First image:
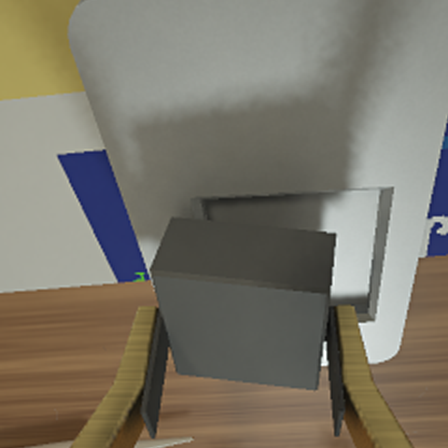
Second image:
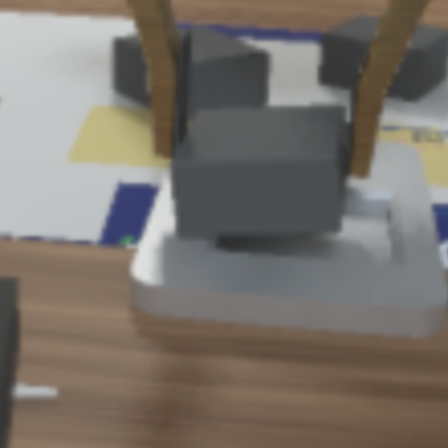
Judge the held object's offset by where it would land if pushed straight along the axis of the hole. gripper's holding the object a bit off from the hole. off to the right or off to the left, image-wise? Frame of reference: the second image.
to the left
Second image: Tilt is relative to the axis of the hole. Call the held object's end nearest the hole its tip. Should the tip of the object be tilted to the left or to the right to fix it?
The tip should be tilted to the left.
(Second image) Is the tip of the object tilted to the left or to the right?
The tip is tilted to the right.
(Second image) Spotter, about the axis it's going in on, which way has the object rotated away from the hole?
Clockwise
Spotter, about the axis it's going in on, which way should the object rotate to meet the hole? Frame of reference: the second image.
Counterclockwise
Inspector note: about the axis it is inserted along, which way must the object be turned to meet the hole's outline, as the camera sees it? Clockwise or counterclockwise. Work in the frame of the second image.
counterclockwise
